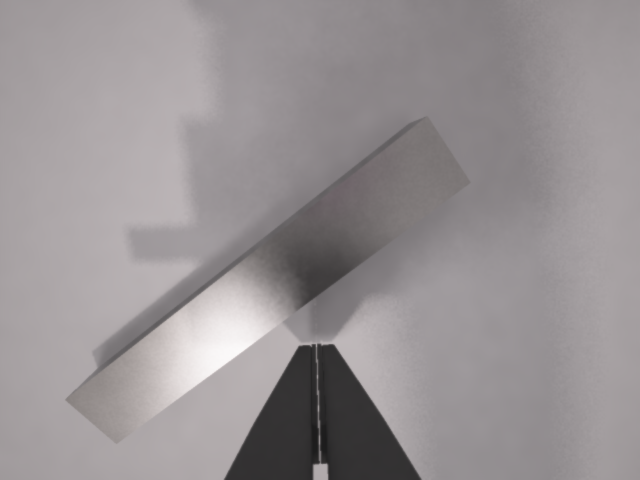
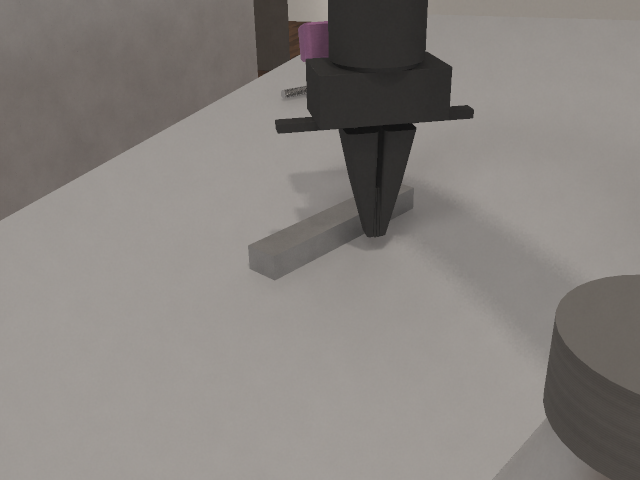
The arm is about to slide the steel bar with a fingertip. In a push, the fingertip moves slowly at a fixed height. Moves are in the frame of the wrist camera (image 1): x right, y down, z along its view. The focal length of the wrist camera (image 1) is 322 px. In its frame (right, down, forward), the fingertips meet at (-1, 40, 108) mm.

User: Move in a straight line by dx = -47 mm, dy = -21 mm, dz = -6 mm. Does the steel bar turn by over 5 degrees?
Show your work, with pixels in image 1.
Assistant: The push goes from (316, 359) to (166, 300).
In image 1, it goes mostly left.
The center of mass is at (258, 288). Projected to the push's height, it's at (257, 292).
The push's line passes below the center of mass.
Pushing left, below the center of mass, turns it clockwise.
Answer: Yes.

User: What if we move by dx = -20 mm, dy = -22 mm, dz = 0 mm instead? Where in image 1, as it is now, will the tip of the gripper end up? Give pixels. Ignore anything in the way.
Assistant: (257, 292)
